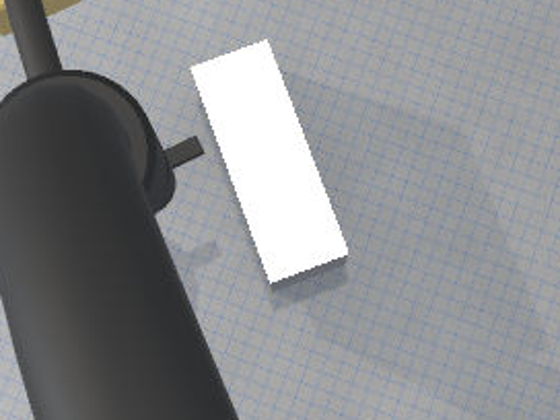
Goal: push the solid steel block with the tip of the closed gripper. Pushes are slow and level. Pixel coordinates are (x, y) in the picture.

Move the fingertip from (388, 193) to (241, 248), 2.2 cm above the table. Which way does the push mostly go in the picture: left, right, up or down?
left

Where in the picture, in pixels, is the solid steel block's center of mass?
(269, 168)

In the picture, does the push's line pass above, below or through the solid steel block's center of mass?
Below it

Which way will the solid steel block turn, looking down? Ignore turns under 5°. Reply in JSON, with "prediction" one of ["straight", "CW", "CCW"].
{"prediction": "CW"}
